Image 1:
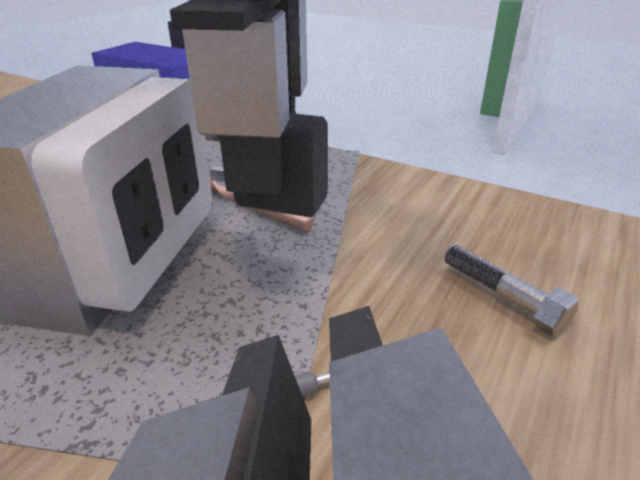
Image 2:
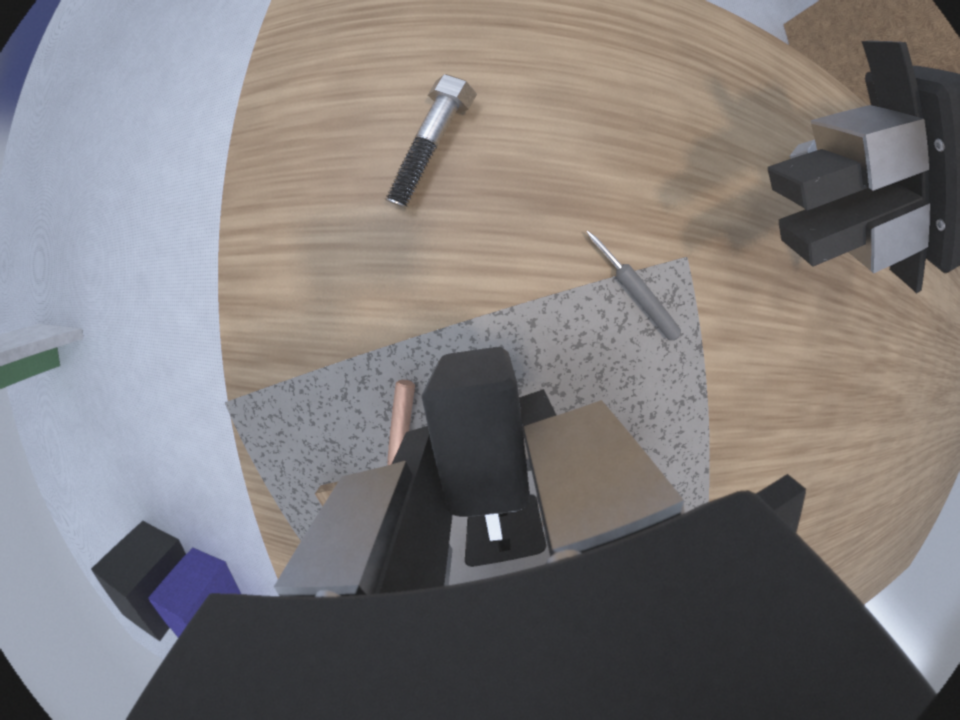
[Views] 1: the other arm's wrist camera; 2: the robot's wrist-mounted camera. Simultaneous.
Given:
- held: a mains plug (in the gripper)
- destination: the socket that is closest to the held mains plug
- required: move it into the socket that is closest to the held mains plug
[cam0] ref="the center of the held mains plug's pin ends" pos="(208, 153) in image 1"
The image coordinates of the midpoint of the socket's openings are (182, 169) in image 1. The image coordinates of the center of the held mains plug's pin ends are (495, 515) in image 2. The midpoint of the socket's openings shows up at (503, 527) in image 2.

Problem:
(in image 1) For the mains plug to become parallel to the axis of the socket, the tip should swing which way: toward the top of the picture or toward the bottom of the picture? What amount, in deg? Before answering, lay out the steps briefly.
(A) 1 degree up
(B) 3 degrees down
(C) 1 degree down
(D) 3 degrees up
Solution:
Tip at (208, 153)
50 mm back along its center line: (302, 166)
If it were straight, that would be at (305, 161)
The difference has a component of 5.3 px toward the bottom of the picture
At about 2.11 px/mm, that's 5.3 / 2.11 = 2.5 mm
Its tail end leans asin(2.5 / 50) = 3° that way, so its tip points toward the top of the picture
=> B

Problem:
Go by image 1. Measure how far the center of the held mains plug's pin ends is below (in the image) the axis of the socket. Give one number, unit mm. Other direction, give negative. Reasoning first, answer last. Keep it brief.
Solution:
Tip at (208, 153), socket at (182, 169)
Gap along the axis ≈ 16.2 mm
Pushed straight in, it lands at (178, 150)
Its miss has a component of 18.3 px toward the top of the picture
Scale that way ≈ 1.97 px/mm
Offset = 18.3 / 1.97 = 9.3 mm
=> -9.3

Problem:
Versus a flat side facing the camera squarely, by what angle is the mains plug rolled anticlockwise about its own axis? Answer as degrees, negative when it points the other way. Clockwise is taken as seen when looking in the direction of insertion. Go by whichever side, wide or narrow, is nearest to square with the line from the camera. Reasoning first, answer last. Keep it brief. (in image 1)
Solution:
Across its tip, its midline runs from (204, 126) to (212, 178)
Square to the camera, that would run from (211, 124) to (205, 181)
So it's rolled about 27° anticlockwise
=> 27

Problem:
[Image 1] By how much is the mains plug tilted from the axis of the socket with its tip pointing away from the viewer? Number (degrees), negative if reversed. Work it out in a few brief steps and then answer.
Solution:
If it were straight, the mains plug would be seen about 67° from end-on
It's seen about 61° from end-on
Its tail end leans 67 - 61 = 6° toward the viewer, so its tip points away from the viewer
=> 6

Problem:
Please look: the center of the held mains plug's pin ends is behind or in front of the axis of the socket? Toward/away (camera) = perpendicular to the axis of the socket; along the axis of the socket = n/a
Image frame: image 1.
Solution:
In front

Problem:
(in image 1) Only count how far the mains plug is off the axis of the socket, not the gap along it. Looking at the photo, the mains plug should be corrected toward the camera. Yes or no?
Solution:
No
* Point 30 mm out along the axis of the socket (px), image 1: (237, 174)
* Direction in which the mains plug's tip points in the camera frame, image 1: [-0.95, -0.17, 0.26]
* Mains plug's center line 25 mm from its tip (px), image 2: (485, 460)
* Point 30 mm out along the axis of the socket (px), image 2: (485, 471)
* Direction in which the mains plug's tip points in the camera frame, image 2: [0.14, 0.96, 0.22]
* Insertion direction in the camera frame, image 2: [0.26, 0.94, 0.22]
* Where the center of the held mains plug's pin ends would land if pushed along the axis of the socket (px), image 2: (505, 544)
